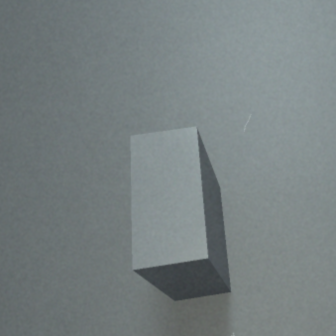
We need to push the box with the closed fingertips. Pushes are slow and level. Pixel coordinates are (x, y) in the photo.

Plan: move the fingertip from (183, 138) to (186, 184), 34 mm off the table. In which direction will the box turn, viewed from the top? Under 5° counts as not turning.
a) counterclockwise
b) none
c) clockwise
b
